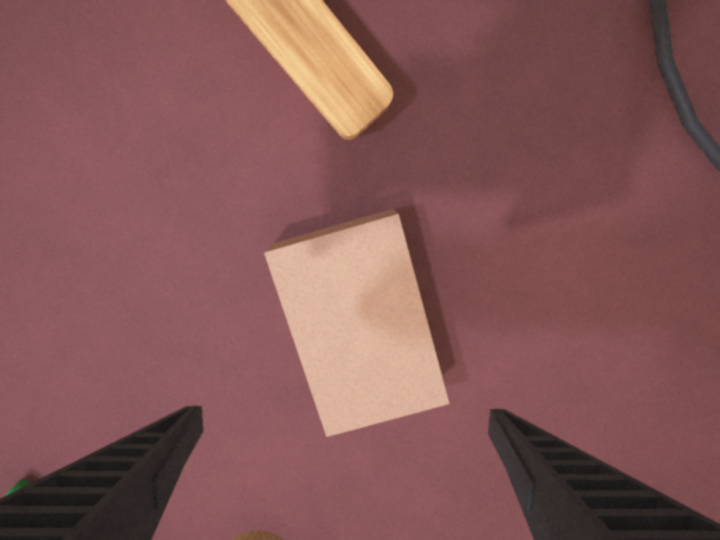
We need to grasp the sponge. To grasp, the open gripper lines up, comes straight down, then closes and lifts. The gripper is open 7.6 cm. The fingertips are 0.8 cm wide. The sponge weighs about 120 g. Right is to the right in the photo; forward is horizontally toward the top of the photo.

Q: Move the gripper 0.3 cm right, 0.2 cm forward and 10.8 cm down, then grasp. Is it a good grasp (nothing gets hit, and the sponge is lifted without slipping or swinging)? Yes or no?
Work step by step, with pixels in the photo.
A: Open fingertips: (277, 298) and (431, 301)
Their height above the table: 0.5 cm
Way in: clear.
The fingers overlap it by 2.1 cm from their tips.
Width at the pads: 6.5 cm
Once gripped, the pads press on it about 15° from head-on.
Weight: about 120 g
Center of mass: (360, 322), 0.9 cm horizontally from the middle of where it's gripped
The pads can hold that.
Answer: Yes

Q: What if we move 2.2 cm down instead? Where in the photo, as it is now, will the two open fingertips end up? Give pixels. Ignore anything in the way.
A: (225, 380) and (468, 383)
